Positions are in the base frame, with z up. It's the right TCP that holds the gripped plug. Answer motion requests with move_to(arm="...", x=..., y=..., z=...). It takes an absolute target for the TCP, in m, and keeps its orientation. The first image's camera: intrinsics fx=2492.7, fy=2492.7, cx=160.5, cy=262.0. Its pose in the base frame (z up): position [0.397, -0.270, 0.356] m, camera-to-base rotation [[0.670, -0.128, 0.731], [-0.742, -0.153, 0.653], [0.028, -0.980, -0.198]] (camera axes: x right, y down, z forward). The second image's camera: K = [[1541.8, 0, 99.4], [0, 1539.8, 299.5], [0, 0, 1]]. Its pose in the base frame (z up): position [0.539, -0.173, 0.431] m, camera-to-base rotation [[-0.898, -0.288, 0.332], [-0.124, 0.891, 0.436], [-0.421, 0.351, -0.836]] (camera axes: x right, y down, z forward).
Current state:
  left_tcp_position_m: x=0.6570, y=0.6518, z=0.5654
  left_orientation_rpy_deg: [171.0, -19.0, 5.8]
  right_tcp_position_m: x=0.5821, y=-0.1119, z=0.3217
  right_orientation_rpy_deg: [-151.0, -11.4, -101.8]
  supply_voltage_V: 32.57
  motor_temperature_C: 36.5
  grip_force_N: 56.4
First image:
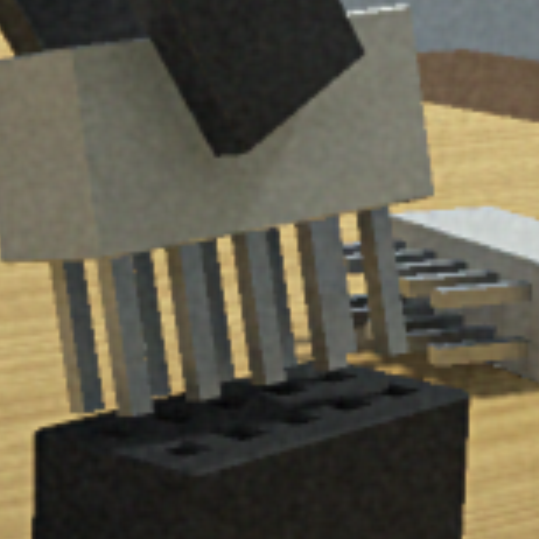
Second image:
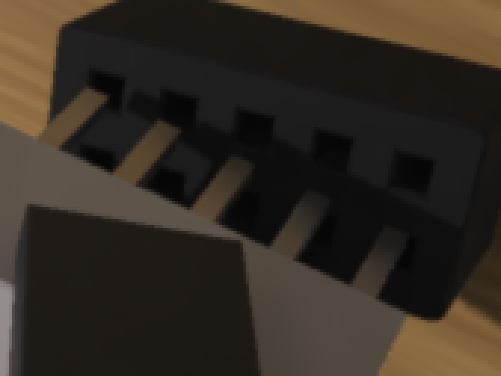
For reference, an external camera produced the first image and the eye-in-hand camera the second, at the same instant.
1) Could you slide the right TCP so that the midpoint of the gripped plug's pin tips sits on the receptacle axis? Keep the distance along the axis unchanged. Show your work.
Now at x=0.5821, y=-0.1119, z=0.3217
Move by x=-0.0005, y=-0.0027, z=0.0000
x: 0.5821 - 0.0005 = 0.5816
y: -0.1119 - 0.0027 = -0.1146
z: 0.3217 + 0.0000 = 0.3217
So: move_to(arm="right", x=0.5816, y=-0.1146, z=0.3217)
